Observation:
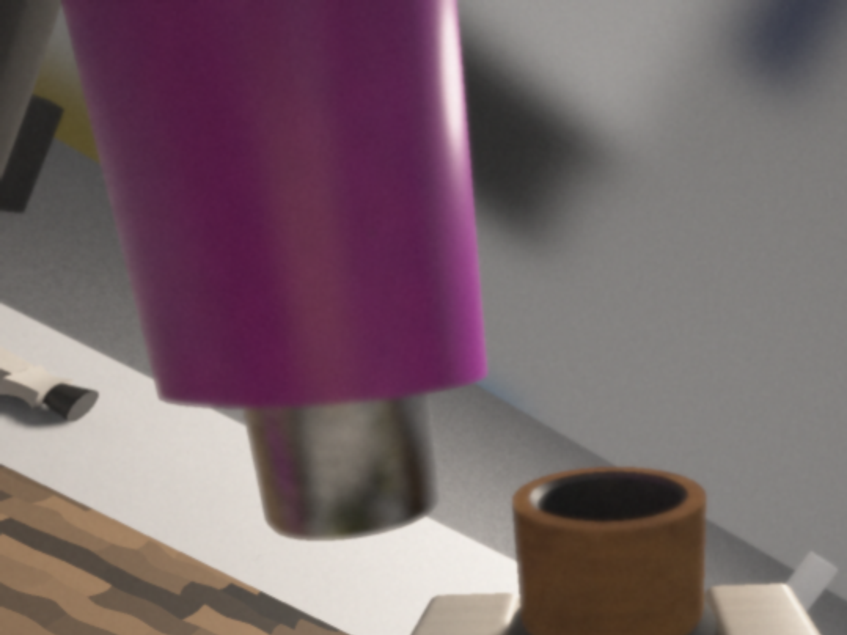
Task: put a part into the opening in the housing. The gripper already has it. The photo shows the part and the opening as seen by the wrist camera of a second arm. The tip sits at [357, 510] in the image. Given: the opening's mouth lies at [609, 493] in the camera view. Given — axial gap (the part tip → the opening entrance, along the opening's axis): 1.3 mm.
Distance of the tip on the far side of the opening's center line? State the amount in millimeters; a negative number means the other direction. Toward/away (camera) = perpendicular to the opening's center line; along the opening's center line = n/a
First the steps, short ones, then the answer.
Tip at [357, 510], opening at [609, 493]
Gap along the axis ≈ 1.3 mm
Pushed straight in, it lands at [359, 523]
Its miss has a component of 6.7 px closer to the camera
Scale that way ≈ 3.17 px/mm
Offset = 6.7 / 3.17 = 2.1 mm
Answer: -2.1
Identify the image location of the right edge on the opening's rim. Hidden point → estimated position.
[678, 487]
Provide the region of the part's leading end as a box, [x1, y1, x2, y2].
[271, 487, 436, 540]
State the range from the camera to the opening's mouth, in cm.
7.0 cm
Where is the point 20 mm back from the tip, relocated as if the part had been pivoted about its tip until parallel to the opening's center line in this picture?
[324, 298]
